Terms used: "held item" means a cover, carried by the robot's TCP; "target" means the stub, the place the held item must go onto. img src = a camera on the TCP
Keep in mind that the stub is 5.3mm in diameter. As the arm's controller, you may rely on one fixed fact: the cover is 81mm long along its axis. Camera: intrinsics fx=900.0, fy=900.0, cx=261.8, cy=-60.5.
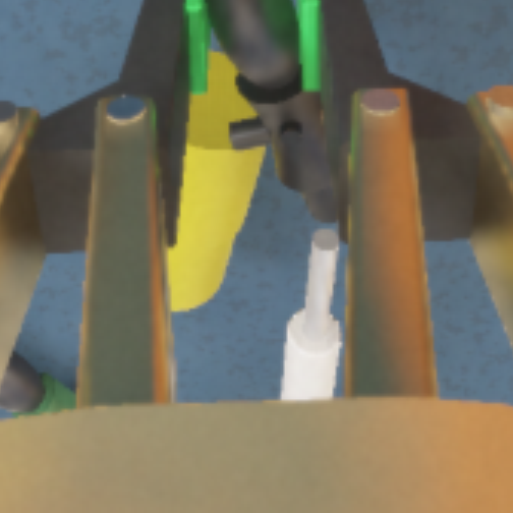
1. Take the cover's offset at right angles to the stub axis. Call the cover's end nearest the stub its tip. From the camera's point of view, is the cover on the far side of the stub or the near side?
The far side

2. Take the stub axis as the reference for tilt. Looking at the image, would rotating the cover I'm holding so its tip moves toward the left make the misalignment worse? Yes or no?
No

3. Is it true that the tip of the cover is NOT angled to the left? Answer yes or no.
yes

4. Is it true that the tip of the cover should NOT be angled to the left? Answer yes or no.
no

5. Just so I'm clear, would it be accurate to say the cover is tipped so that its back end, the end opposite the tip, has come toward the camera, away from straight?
Yes
